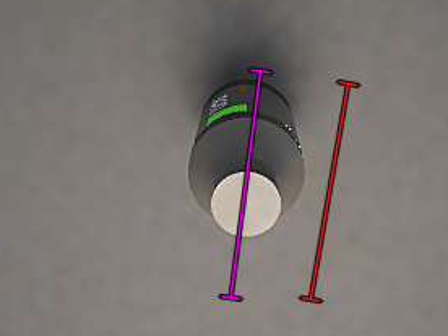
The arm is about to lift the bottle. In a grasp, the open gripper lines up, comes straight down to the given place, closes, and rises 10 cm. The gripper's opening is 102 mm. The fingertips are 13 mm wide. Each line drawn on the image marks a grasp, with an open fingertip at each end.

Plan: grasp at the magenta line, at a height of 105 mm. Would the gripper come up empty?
No.
